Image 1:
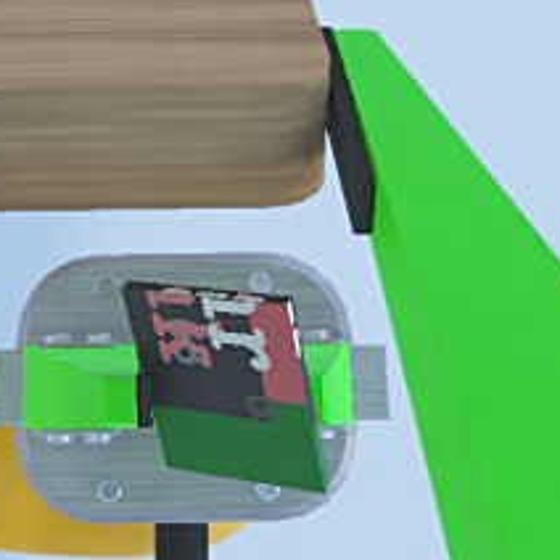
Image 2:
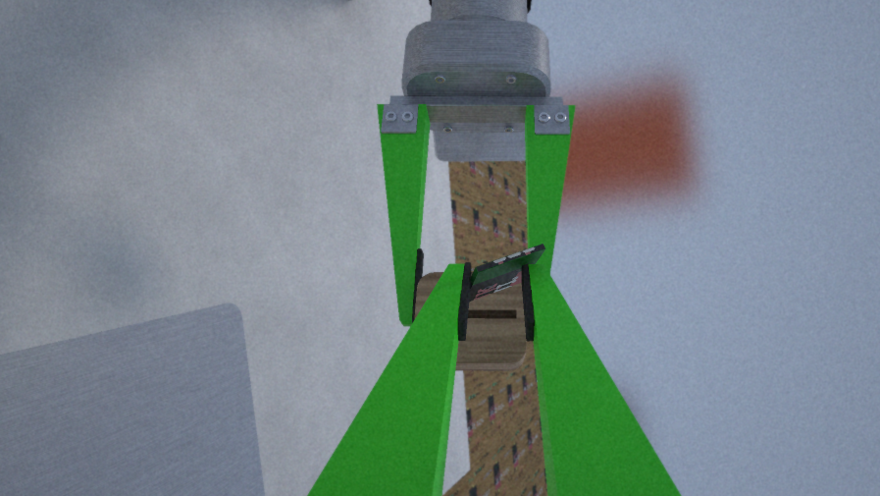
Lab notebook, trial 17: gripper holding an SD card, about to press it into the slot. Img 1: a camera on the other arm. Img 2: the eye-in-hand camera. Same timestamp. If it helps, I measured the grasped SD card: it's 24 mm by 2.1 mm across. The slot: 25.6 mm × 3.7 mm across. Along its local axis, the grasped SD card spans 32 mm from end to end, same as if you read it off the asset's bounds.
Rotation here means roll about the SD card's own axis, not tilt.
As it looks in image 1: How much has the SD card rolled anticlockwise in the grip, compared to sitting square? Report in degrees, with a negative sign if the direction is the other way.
-24.4
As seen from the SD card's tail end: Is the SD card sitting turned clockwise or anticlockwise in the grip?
anticlockwise
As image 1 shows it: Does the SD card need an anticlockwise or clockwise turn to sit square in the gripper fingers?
anticlockwise
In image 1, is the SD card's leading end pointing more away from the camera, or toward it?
toward
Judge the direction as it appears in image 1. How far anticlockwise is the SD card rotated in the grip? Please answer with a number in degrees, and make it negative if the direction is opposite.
-24.4
